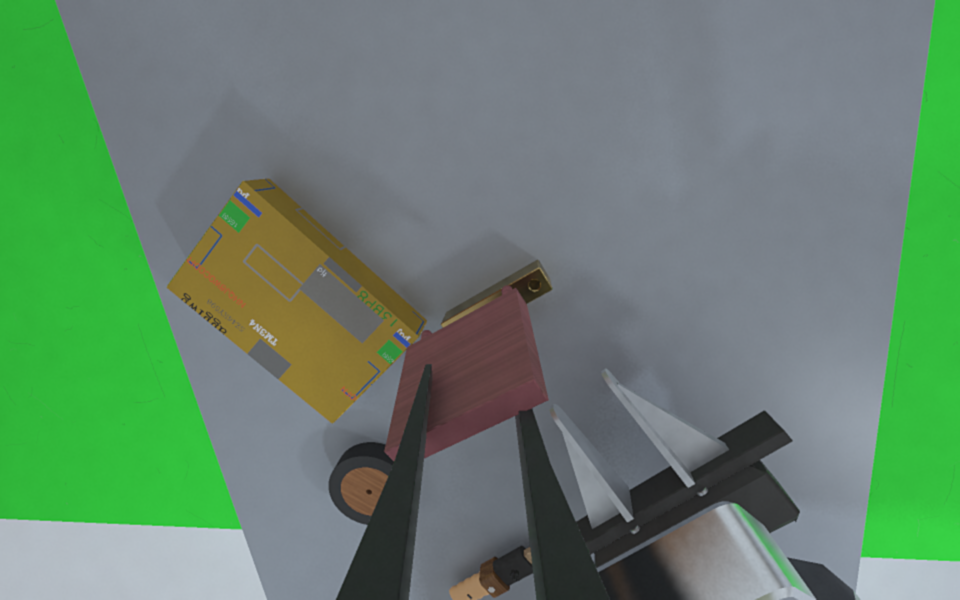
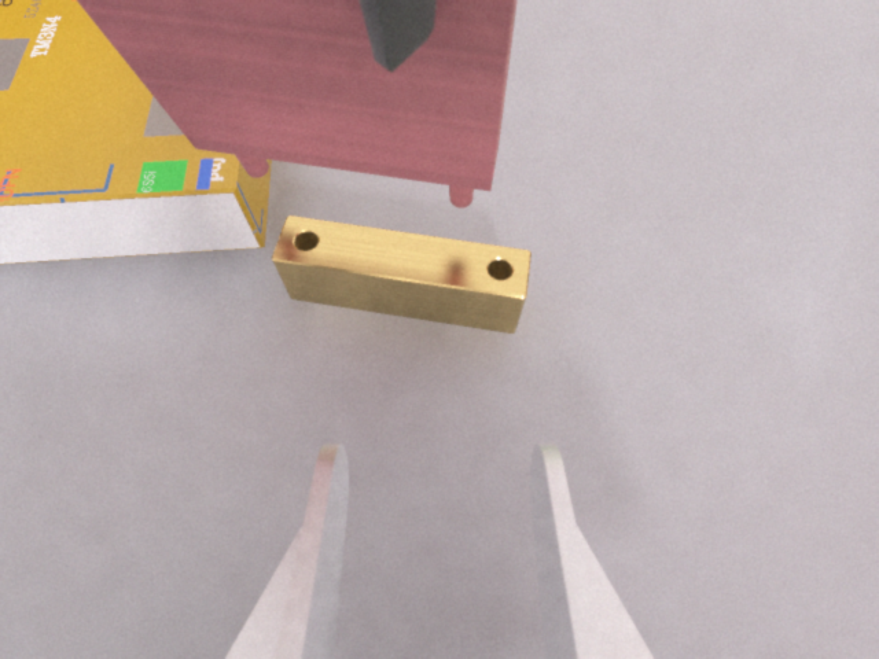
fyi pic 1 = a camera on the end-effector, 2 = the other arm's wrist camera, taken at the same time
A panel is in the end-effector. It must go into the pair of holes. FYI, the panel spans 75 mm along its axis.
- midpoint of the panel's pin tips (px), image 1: (465, 312)
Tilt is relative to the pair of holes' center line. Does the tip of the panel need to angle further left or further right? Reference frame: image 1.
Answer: Further right
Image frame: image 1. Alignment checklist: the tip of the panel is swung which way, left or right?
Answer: left
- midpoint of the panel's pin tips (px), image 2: (358, 184)
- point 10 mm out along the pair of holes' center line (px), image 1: (494, 314)
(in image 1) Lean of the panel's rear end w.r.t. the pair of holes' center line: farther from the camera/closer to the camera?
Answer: farther
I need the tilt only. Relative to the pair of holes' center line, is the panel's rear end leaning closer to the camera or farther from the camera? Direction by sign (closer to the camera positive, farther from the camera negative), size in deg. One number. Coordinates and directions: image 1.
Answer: -9
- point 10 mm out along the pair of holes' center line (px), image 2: (399, 226)
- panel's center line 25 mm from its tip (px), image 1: (465, 341)
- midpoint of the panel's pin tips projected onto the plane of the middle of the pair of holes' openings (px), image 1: (468, 304)
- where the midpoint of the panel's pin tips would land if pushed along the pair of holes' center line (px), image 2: (364, 219)
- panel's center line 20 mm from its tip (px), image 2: (337, 123)
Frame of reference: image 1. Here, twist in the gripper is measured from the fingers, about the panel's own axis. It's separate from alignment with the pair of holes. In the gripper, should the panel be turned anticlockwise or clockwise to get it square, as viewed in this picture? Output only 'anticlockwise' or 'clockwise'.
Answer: clockwise
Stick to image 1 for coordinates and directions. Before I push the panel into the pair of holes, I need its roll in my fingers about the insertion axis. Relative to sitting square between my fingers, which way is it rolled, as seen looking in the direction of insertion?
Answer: Counterclockwise
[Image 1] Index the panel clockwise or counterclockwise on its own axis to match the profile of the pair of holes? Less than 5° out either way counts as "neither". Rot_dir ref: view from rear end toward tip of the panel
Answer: neither
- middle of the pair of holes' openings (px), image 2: (402, 254)
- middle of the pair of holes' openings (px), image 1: (495, 307)
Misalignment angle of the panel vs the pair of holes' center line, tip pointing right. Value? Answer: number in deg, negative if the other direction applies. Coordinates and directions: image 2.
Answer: 4
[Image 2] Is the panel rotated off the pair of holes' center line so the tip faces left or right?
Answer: right
